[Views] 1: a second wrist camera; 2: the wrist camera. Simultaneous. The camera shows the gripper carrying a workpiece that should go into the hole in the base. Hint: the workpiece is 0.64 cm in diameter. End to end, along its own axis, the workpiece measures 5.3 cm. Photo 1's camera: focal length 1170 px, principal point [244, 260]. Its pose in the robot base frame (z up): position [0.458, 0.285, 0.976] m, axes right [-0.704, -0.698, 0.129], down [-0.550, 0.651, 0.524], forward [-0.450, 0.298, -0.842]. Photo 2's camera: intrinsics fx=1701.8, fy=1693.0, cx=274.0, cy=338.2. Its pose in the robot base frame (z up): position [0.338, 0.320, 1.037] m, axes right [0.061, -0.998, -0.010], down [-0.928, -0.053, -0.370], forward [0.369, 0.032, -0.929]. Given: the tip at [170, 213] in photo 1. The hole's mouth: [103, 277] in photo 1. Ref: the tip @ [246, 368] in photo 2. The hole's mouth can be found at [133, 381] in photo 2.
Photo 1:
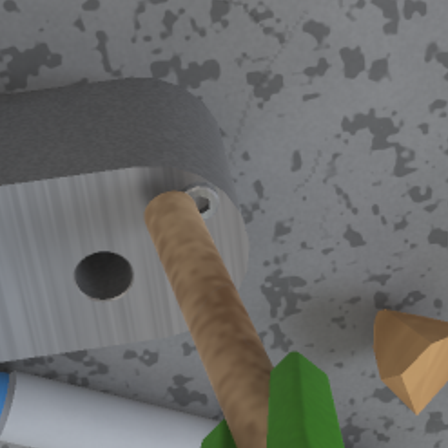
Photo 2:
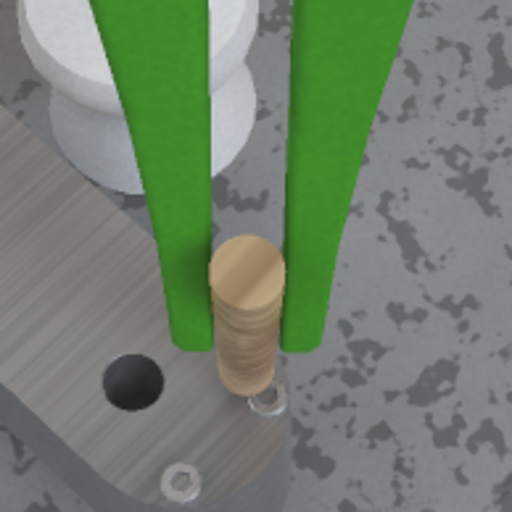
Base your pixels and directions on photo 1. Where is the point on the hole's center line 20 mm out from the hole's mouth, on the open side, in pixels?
[108, 374]

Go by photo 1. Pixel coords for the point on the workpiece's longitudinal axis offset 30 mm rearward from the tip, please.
[246, 385]

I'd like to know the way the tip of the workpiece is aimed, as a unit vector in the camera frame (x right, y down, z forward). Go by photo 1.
[-0.30, -0.60, 0.74]

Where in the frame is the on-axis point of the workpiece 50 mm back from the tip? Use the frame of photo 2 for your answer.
[247, 279]

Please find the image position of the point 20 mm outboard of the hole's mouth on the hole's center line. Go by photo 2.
[116, 315]

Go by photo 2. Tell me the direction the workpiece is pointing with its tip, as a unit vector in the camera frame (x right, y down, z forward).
[-0.02, 0.17, 0.99]

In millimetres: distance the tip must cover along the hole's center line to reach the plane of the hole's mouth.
3.0 mm

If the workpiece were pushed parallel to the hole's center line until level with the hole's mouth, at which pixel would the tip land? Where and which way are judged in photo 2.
[247, 377]

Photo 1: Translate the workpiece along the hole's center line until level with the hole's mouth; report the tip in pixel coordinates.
[168, 201]

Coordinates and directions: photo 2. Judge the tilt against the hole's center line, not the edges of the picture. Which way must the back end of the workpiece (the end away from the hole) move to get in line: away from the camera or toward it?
Away from the camera

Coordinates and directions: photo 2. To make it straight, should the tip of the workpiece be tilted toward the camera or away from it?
The tip should be tilted 12° toward the camera.

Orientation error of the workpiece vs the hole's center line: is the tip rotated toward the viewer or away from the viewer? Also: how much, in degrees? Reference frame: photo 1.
Toward, 7°

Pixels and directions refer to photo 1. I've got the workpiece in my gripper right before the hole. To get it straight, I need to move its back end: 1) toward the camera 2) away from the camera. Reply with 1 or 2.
1

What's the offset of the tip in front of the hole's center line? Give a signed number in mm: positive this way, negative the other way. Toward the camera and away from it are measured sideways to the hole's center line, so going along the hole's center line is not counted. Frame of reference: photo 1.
+9.8

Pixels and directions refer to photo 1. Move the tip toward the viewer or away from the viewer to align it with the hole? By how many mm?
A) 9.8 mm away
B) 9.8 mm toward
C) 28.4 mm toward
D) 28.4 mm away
A
